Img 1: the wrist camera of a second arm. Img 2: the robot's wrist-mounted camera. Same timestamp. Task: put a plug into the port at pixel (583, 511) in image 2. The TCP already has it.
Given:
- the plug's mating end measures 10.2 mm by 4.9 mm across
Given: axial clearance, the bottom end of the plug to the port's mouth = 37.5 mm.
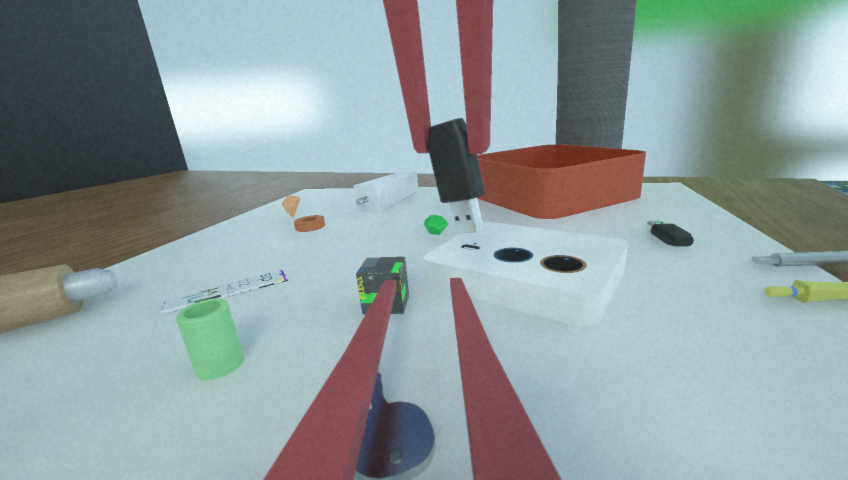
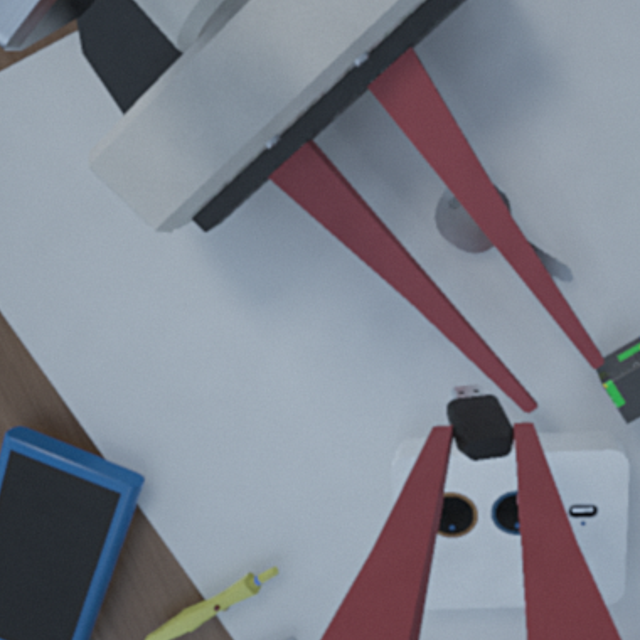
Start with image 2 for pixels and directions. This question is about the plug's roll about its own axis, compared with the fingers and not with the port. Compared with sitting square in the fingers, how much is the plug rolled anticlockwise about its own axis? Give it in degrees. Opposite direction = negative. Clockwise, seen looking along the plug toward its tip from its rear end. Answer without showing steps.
0
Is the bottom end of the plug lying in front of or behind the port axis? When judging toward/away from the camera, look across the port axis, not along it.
in front
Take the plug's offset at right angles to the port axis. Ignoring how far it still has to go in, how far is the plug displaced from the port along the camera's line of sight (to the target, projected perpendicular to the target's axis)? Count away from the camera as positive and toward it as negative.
-71.9 mm
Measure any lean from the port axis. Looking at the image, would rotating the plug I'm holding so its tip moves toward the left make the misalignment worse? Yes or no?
Yes
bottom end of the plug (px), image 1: [469, 231]
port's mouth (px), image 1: [470, 247]
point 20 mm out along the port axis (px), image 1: [469, 213]
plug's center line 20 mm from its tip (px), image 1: [456, 172]
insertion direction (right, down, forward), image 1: [0.08, 0.94, 0.34]
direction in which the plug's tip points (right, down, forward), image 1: [0.24, 0.95, 0.21]
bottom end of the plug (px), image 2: [466, 392]
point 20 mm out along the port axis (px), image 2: [590, 542]
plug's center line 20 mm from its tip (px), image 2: [478, 421]
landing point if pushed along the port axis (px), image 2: [471, 350]
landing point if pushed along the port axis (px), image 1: [473, 326]
